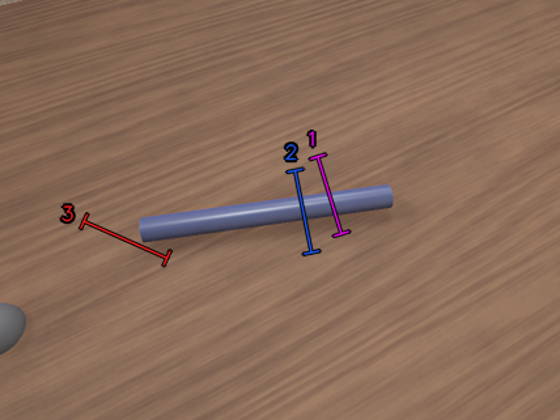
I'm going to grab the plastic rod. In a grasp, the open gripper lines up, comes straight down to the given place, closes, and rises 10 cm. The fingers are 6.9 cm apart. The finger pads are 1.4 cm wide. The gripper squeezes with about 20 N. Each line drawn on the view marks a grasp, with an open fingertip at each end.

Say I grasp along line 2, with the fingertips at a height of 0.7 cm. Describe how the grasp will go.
It's held firmly, and lifts cleanly.
